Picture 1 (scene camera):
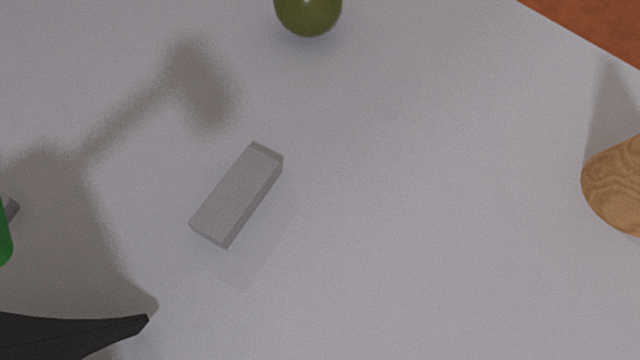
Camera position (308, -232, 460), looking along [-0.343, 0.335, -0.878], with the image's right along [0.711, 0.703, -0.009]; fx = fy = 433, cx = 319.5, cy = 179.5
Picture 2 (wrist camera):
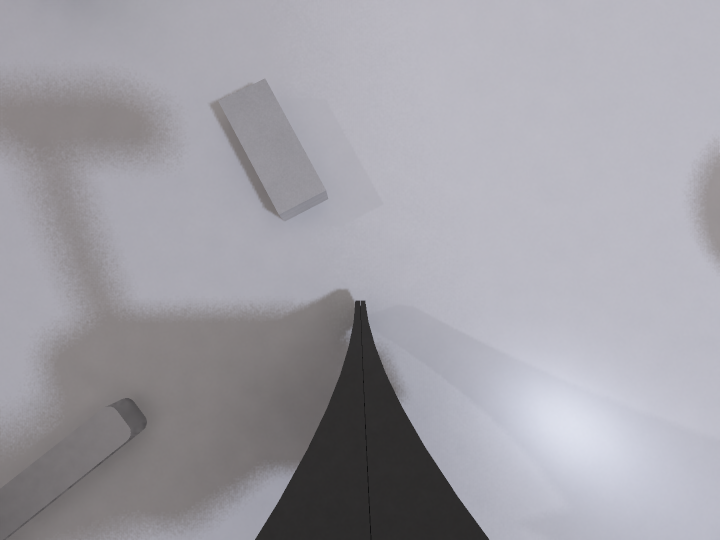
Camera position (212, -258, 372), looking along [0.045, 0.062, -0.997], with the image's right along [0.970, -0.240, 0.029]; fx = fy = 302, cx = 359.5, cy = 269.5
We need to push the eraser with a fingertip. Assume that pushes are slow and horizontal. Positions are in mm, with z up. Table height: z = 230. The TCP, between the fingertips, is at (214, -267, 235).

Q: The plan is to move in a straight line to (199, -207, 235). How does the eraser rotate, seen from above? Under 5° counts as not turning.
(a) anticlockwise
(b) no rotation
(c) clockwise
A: b

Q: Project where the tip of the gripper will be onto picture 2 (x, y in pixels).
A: (296, 189)

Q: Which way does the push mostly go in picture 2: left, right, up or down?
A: up

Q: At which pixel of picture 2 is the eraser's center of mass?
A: (275, 152)

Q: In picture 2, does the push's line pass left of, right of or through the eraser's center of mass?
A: Through it
